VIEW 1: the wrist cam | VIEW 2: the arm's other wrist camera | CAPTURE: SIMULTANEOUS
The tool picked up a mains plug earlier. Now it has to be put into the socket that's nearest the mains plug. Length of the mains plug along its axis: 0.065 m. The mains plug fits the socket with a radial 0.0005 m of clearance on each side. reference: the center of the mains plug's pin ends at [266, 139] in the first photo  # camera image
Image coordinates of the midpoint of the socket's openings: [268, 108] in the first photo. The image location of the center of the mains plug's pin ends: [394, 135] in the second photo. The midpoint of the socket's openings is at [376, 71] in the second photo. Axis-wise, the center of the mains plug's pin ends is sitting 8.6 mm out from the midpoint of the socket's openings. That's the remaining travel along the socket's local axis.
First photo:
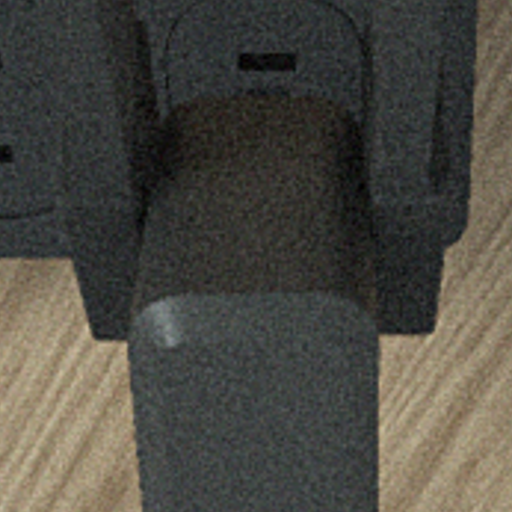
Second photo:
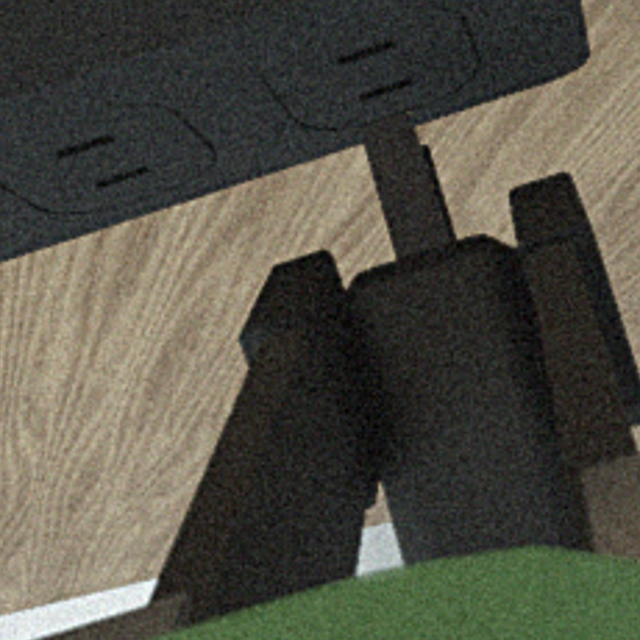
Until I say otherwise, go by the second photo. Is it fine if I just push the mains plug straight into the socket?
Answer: Yes. It's lined up and straight, so guide it straight in.
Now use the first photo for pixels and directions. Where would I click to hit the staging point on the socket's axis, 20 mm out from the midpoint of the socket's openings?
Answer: [266, 179]
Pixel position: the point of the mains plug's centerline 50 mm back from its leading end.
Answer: [260, 363]
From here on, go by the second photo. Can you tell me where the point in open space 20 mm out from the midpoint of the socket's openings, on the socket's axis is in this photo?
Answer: [419, 220]
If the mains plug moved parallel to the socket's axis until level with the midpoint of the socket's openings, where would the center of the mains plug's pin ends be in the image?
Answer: [376, 72]
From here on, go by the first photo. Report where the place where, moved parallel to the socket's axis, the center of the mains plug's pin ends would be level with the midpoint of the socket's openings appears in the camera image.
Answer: [267, 109]
